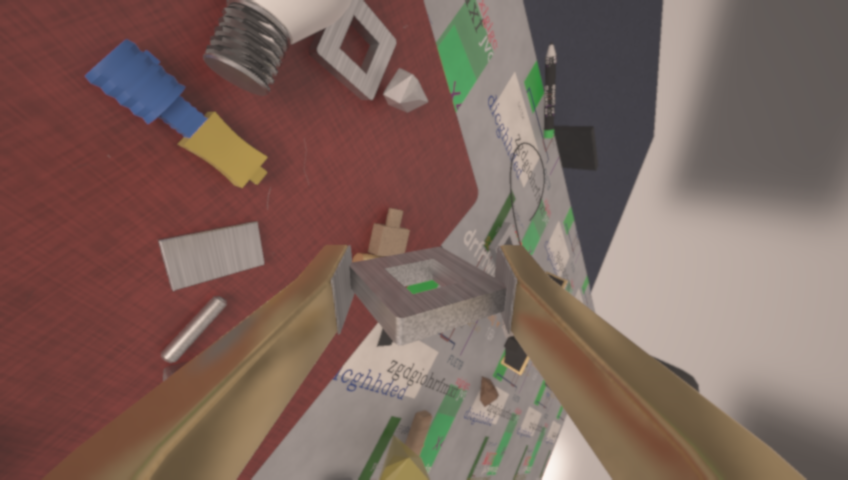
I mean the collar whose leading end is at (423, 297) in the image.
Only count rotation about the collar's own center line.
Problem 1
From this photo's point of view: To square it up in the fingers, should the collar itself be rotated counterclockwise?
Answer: no

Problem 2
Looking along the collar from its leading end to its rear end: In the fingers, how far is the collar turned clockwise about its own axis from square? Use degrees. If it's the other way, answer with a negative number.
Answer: 31
